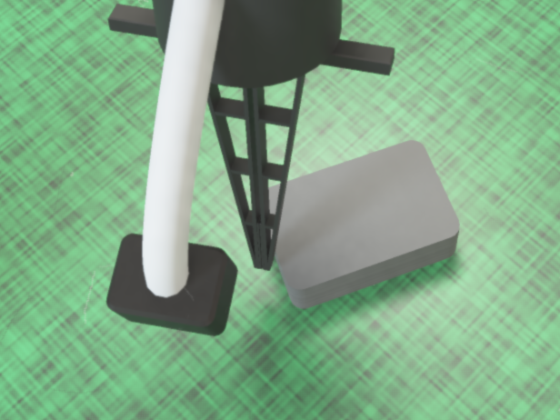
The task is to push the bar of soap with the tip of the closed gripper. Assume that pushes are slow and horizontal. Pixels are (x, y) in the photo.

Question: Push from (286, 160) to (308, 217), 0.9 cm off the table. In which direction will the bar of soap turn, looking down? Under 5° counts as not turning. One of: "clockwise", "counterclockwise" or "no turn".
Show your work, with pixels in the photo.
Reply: In the photo, it goes mostly down.
The center of mass is at (358, 223).
The push's line passes left of the center of mass.
Pushing down, left of the center of mass, turns it counterclockwise.
Answer: counterclockwise
